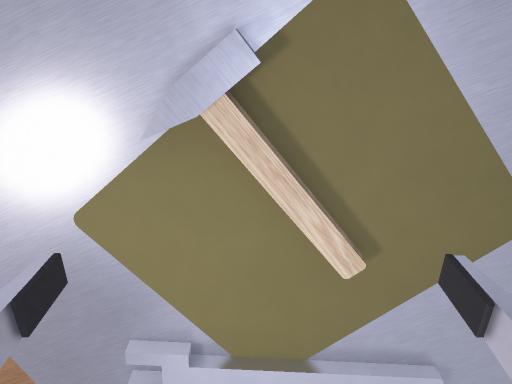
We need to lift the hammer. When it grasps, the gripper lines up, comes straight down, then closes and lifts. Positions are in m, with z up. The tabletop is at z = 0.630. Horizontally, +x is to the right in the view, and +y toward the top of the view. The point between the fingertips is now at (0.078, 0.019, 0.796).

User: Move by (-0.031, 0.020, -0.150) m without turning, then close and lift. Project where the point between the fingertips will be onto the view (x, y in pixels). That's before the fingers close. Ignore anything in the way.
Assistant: (204, 98)

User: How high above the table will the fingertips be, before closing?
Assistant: 0.016 m

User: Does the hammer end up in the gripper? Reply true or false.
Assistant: true

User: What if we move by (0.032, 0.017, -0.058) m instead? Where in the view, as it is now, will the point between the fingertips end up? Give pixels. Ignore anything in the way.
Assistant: (332, 149)

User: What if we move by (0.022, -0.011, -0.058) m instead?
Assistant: (303, 209)

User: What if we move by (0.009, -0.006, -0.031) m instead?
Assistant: (277, 232)

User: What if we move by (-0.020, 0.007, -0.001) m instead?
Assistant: (182, 244)
